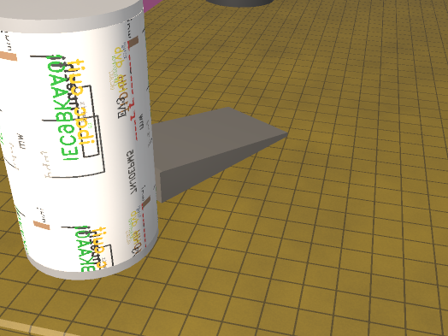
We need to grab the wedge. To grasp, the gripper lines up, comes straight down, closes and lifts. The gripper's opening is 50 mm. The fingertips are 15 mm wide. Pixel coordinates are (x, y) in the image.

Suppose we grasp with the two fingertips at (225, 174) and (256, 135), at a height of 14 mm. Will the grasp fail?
Yes.
